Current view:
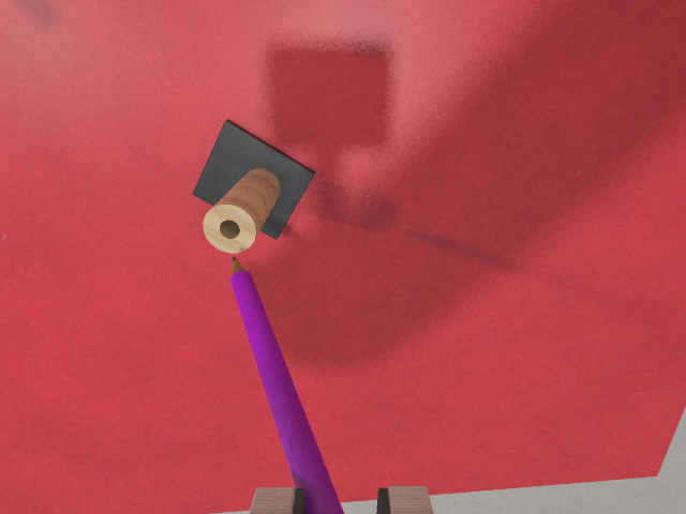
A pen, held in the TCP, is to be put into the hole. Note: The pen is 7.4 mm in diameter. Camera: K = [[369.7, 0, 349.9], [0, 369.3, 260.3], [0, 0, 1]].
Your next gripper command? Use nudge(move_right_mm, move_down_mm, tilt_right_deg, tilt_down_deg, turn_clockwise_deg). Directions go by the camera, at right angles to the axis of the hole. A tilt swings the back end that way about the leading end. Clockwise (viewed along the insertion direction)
nudge(-3.6, -6.6, -24, -12, 0)

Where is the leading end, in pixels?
[233, 257]

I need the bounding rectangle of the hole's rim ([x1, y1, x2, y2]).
[219, 220, 239, 238]

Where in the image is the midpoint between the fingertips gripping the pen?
[341, 503]

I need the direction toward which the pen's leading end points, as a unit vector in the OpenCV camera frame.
[-0.42, -0.57, 0.70]

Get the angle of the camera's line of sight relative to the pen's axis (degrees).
36.7

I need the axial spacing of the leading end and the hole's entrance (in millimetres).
11.5

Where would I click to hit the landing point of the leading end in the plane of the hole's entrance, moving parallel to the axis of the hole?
[241, 244]
